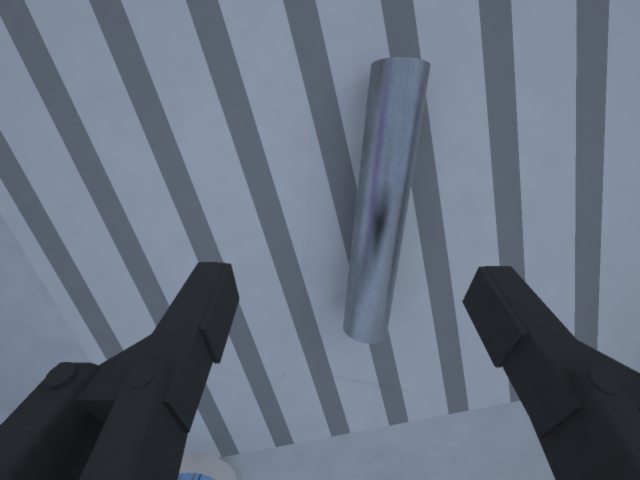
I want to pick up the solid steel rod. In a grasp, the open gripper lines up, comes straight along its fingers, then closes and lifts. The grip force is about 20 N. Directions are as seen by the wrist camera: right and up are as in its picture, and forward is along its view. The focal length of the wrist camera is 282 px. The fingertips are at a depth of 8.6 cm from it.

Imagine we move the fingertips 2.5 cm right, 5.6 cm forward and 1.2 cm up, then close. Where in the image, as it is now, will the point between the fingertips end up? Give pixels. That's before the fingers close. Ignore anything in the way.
[389, 242]

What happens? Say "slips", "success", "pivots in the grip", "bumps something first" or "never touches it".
never touches it

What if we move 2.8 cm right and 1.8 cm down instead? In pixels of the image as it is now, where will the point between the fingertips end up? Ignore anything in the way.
[445, 343]

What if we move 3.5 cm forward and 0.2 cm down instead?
[343, 274]
